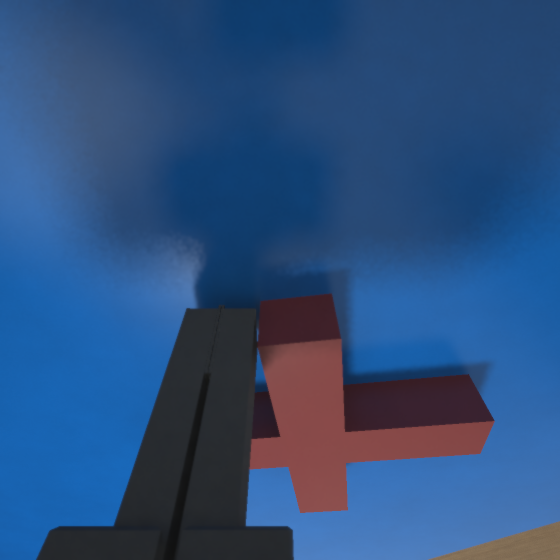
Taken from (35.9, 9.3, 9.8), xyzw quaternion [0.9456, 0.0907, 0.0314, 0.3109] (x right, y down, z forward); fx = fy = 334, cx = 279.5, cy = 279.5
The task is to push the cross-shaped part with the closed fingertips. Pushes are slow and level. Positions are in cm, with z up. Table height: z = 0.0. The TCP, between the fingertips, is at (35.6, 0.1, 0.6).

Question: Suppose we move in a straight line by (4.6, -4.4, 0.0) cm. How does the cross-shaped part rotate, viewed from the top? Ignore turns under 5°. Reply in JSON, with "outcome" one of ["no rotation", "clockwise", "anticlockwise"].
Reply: {"outcome": "clockwise"}
